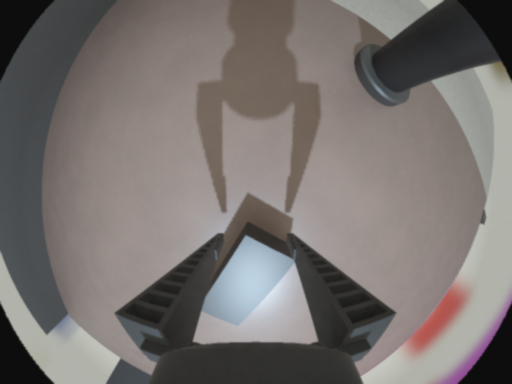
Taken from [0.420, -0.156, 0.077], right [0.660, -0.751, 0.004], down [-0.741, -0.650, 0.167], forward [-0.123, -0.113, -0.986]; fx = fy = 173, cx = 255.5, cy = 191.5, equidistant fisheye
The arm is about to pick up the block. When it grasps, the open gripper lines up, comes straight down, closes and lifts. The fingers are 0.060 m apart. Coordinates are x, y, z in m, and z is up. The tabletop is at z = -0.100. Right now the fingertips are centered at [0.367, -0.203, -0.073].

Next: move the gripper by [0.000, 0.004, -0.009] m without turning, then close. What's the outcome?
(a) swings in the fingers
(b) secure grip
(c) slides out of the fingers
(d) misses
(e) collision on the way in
c

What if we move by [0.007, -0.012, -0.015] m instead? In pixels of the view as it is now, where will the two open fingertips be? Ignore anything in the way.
[239, 234] and [297, 233]

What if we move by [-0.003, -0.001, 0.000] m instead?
[222, 240] and [284, 240]
